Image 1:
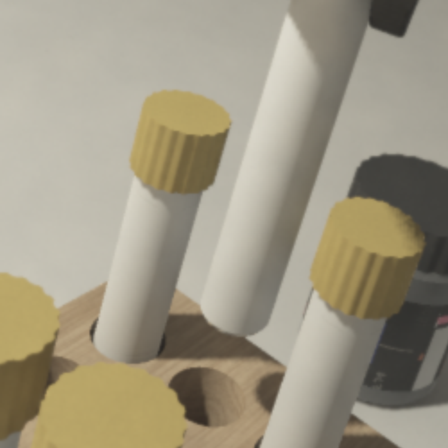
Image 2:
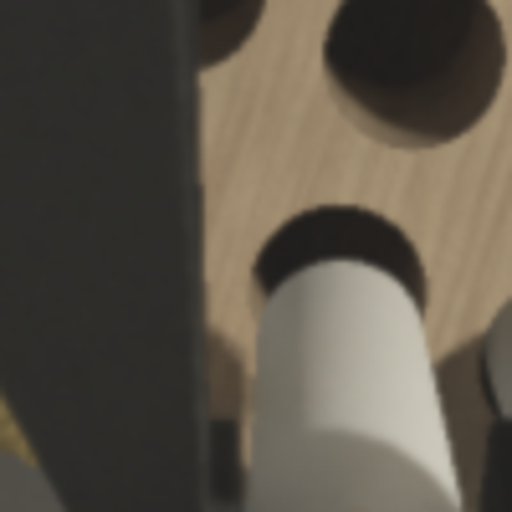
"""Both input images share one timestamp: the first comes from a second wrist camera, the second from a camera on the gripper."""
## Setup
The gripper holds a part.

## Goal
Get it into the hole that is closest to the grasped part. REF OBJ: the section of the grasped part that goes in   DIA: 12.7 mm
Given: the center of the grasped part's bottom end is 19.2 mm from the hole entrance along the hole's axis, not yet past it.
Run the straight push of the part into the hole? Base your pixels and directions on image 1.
Yes. It's lined up and straight, so slide it straight in.
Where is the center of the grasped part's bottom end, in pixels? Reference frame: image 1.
(233, 314)
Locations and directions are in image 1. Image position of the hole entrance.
(207, 396)
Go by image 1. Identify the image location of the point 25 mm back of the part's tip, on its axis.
(270, 197)
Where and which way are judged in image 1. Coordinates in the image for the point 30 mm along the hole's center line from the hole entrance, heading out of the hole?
(247, 264)
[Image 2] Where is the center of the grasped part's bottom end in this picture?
(339, 342)
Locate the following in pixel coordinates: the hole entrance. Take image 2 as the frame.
(338, 293)
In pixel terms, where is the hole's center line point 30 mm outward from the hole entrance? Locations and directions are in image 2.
(347, 373)
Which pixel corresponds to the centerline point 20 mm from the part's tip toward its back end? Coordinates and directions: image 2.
(344, 401)
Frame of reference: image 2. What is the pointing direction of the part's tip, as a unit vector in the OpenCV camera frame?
[0.01, -0.32, 0.95]
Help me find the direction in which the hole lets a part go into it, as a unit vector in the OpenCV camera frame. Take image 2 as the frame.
[0.00, -0.33, 0.95]
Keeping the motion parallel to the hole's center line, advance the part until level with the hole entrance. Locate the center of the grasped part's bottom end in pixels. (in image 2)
(334, 293)
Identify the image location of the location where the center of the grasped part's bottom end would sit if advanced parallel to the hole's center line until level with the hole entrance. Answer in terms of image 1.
(208, 396)
